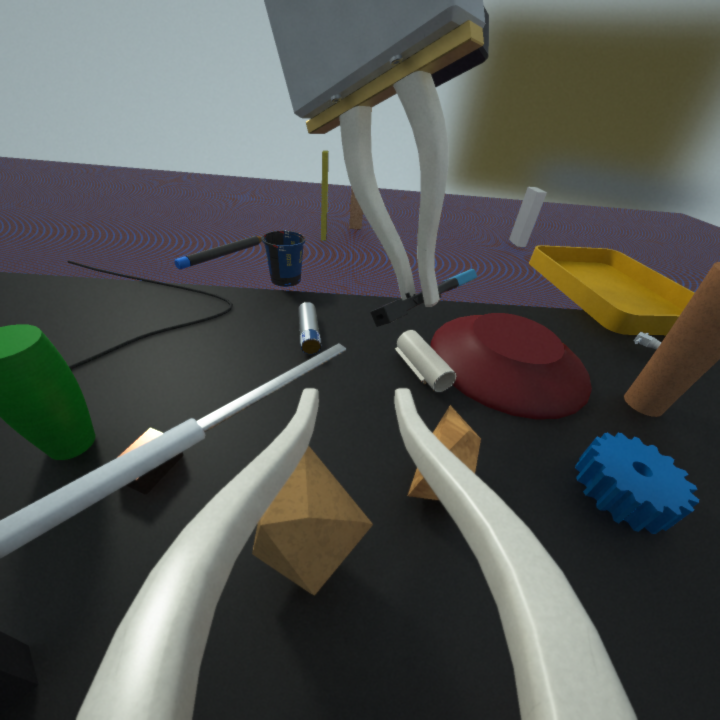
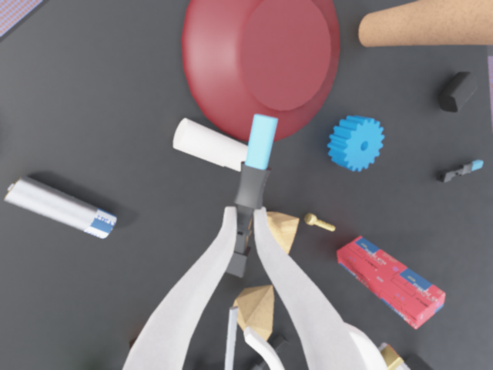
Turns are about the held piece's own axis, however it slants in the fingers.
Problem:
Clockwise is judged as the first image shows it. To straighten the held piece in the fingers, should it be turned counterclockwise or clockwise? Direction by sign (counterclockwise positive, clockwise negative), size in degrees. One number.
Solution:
-15
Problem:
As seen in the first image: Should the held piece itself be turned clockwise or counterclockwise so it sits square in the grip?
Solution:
clockwise
